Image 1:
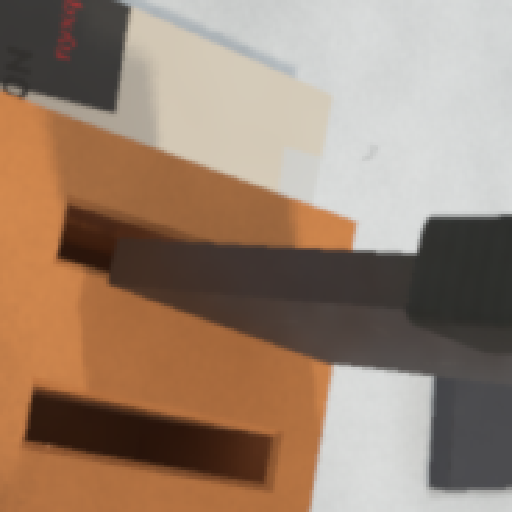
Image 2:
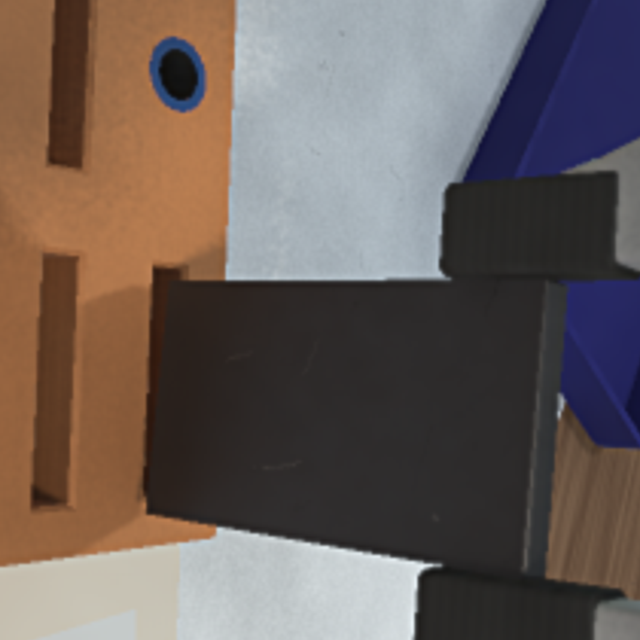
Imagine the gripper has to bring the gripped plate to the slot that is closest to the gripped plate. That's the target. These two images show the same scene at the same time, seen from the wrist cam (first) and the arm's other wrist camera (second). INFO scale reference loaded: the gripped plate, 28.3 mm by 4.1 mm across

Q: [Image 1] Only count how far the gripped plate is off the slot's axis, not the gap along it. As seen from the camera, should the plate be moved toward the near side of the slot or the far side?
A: near
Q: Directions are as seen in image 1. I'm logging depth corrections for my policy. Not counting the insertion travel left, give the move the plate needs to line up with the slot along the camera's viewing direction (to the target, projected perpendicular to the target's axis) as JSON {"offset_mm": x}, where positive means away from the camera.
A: {"offset_mm": -1}
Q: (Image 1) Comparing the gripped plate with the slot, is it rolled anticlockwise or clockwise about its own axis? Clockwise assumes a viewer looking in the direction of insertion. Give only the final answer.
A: Clockwise
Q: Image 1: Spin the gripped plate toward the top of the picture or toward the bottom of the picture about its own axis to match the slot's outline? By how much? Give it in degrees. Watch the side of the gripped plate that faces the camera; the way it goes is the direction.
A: 4° down
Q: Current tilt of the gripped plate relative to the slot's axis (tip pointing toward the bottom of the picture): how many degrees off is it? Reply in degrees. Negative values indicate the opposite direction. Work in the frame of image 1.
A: -1
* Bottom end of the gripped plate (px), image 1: (227,305)
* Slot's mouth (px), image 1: (189,268)
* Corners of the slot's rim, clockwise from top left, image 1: (71,203), (303,277), (295,325), (60,258)
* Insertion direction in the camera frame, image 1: [-0.83, -0.01, 0.56]
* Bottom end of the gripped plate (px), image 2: (169,397)
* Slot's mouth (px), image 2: (166,381)
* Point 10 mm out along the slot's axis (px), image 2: (222,384)
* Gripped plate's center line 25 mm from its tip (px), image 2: (321,410)
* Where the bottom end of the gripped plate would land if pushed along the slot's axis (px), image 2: (147,396)
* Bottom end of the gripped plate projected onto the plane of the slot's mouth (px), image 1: (199,303)
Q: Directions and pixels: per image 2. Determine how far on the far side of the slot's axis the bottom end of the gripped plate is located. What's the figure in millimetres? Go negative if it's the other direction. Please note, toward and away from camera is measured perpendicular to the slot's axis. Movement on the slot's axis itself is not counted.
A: -3
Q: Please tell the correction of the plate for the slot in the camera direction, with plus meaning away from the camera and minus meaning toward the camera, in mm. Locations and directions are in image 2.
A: +3 mm
